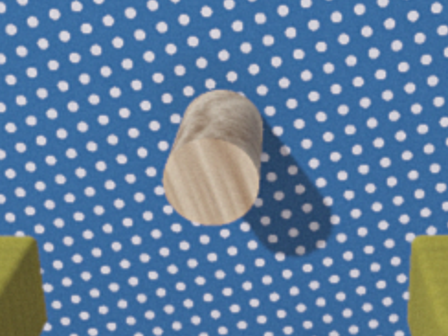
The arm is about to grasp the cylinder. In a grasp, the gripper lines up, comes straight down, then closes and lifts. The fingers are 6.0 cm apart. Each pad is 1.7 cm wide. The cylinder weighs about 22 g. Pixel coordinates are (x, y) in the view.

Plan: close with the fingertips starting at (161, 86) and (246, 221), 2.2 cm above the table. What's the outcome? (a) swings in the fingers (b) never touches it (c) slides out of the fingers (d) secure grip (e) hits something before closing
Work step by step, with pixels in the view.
Way in: clear.
The fingers overlap it by 2.4 cm from their tips.
Width at the pads: 3.0 cm
Once gripped, the pads press on it head-on.
Weight: about 22 g
Center of mass: (217, 153), 0.5 cm horizontally from the middle of where it's gripped
The pads can hold that.
Answer: d
